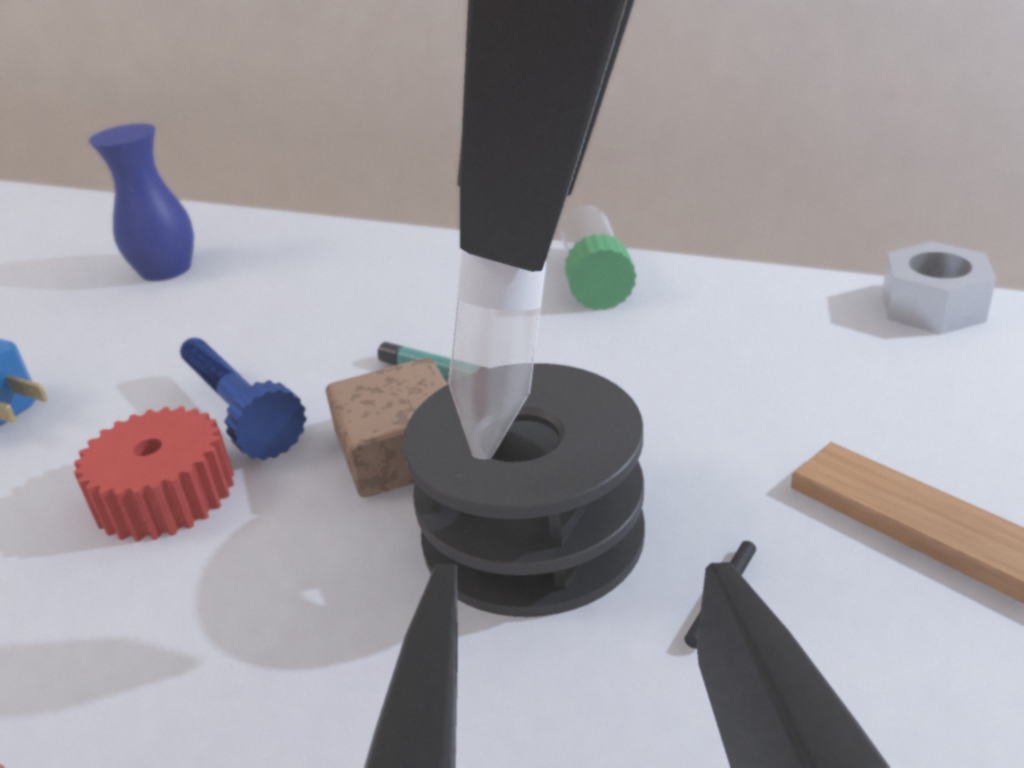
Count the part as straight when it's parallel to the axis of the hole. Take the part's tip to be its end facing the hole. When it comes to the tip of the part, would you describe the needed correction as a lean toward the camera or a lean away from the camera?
Away
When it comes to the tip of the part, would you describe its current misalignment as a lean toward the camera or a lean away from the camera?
Toward
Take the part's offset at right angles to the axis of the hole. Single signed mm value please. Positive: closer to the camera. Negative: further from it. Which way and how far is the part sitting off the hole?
20.5
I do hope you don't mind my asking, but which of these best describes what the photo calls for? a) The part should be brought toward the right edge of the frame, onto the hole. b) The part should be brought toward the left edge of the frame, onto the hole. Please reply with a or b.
a
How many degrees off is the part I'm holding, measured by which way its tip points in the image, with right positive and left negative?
-12°
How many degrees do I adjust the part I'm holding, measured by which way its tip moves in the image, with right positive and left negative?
12°
